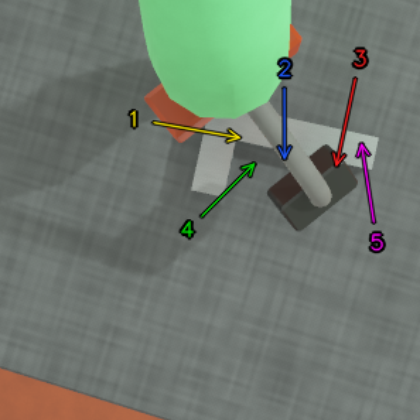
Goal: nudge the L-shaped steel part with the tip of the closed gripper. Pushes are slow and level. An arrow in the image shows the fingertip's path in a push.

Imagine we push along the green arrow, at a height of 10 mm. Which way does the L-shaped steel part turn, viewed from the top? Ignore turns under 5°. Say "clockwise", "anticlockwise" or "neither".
neither
